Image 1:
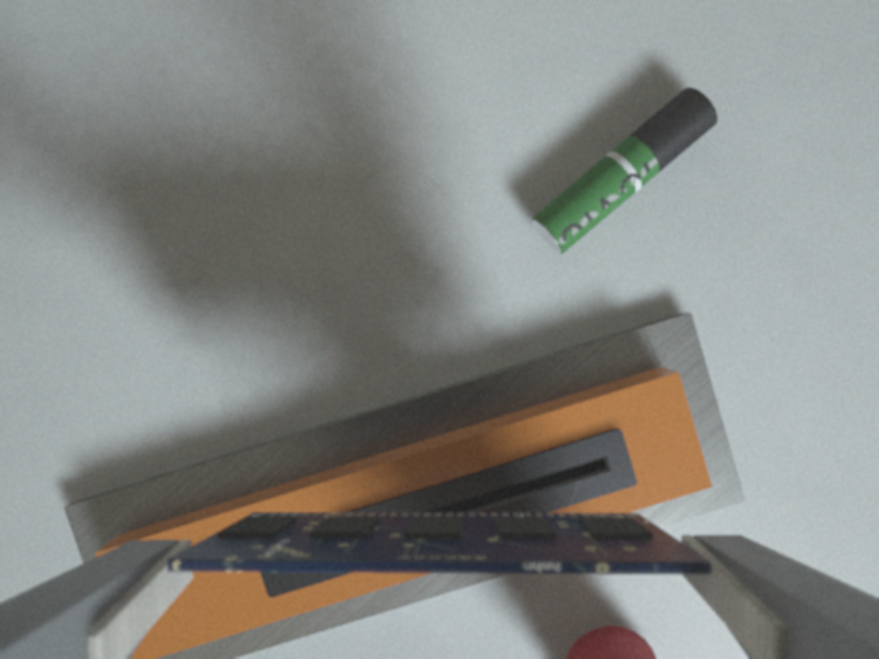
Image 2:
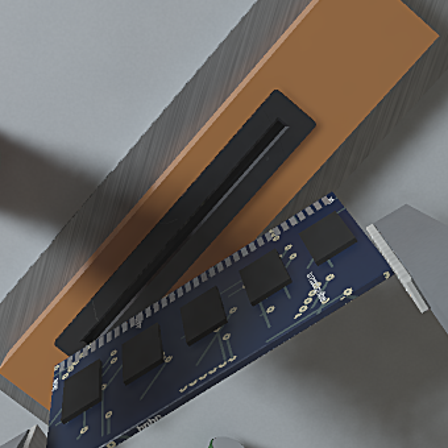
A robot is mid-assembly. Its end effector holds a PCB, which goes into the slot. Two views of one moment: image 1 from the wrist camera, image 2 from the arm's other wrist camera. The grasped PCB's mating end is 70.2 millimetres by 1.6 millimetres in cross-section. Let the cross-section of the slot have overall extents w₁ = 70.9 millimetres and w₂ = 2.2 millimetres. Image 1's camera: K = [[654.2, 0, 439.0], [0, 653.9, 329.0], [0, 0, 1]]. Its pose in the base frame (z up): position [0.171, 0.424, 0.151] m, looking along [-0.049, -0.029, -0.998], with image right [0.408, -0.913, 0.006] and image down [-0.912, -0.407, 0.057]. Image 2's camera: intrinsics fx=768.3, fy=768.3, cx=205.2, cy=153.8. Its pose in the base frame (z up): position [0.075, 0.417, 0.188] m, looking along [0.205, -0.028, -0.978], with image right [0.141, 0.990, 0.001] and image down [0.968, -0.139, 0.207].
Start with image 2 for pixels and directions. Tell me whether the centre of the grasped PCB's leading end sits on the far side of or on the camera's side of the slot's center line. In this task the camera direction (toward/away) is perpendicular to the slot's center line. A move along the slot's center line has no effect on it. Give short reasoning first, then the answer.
Image 2: leading end at (193,282), slot at (181,237)
Image 1: leading end at (443,516), slot at (444,514)
Let g be the gap along the axis, d the offset away from image 2's camera, and s the offset to the right in image 2
s ≈ 3.4 mm
In image 2 it looks 9.2 mm out along the axis: 0.31 g + 0.95 d - 0.03 s = 9.2
In image 1 it looks 0.5 mm out along the axis: 0.33 g - 0.74 d - 0.59 s = 0.5
Solving: g = 17.1 mm, d = 4.2 mm
Answer: far side
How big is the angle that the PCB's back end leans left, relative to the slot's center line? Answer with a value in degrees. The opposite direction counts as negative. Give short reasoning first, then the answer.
Leading end at (193,282)
30 mm back along its center line: (211,361)
If it were straight, that would be at (190,345)
The difference has a component of 22.2 px right
At about 5.7 px/mm, that's 22.2 / 5.7 = 3.9 mm
Its back end leans asin(3.9 / 30) = 7° that way, so its leading end points left
Answer: -7
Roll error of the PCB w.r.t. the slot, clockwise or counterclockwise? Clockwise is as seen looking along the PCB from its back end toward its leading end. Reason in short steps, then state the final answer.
Across its leading end, its midline runs from (62,364) to (328,197)
Matched to the slot, that would run from (94,392) to (299,164)
So it's rolled about 17° clockwise
Answer: clockwise
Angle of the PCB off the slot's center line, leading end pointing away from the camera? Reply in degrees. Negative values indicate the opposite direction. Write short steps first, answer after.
If it were straight, the PCB would be seen about 21° from end-on
It's seen about 28° from end-on
Its back end leans 28 - 21 = 7° away from the camera, so its leading end points towards the camera
Answer: -7
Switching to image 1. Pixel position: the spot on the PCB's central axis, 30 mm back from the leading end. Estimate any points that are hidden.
(436,556)
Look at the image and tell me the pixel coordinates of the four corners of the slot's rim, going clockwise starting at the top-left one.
(284,557), (601,460), (604,470), (288,567)
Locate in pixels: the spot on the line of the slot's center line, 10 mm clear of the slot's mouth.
(444,531)
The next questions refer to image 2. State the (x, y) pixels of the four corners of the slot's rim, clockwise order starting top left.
(275,123), (283,129), (92,345), (84,339)
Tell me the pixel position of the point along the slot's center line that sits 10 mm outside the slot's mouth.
(179,251)
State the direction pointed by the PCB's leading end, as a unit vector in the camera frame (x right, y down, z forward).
[-0.12, -0.31, 0.94]
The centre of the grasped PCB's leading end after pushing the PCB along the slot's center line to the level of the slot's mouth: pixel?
(194,255)
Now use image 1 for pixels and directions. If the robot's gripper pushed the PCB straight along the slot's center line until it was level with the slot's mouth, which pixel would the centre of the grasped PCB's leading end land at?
(442,488)
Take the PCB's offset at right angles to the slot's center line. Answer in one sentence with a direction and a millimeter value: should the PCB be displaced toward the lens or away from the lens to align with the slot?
It should be displaced 5.4 mm away from the lens.
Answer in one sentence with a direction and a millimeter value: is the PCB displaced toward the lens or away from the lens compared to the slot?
It is displaced 5.4 mm toward the lens.
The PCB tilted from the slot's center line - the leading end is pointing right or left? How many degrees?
right, 2 degrees
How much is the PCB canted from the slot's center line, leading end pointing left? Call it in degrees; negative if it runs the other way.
-2
